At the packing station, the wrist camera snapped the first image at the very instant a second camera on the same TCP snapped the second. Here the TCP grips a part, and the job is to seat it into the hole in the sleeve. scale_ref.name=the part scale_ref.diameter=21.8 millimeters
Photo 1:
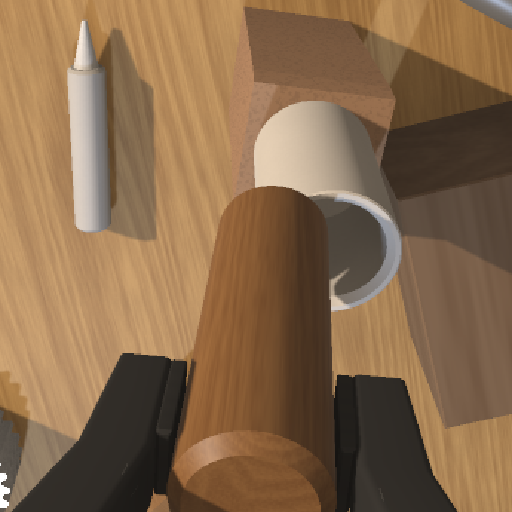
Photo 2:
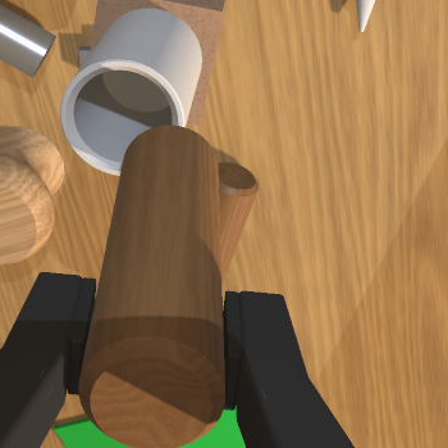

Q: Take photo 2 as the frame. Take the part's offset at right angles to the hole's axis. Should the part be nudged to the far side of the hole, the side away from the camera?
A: No

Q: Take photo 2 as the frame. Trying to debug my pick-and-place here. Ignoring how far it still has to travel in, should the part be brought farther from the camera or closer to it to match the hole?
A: Closer

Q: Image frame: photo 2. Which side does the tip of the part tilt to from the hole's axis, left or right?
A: left

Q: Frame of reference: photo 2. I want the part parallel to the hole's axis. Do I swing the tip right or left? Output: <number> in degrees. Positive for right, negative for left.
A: 6

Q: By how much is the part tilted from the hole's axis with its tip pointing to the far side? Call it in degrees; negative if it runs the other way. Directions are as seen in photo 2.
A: -1

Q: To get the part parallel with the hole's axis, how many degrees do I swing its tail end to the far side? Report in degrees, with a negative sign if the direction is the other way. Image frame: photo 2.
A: -1

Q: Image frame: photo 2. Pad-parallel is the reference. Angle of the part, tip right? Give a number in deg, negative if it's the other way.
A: 0

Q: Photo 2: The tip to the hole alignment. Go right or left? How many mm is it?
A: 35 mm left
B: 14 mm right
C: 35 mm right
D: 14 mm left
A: D

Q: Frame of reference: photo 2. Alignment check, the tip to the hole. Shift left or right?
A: left
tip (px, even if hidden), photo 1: (273, 230)
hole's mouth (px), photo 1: (331, 254)
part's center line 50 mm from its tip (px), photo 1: (259, 398)
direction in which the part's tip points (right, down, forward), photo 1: [0.07, -0.37, 0.92]
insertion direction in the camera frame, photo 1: [-0.02, -0.42, 0.91]
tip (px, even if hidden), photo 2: (170, 163)
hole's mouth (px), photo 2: (121, 120)
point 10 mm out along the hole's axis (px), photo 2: (112, 138)
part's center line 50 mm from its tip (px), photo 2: (158, 309)
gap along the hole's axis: 4 mm
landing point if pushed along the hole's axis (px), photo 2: (172, 156)
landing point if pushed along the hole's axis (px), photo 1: (272, 220)

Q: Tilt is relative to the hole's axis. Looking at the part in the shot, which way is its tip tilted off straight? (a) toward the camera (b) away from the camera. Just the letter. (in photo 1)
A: b

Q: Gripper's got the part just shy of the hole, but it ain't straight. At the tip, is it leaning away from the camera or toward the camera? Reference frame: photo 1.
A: Away

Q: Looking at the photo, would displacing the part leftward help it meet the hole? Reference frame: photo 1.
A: No

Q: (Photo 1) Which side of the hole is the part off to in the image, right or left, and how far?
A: Left, 11 mm
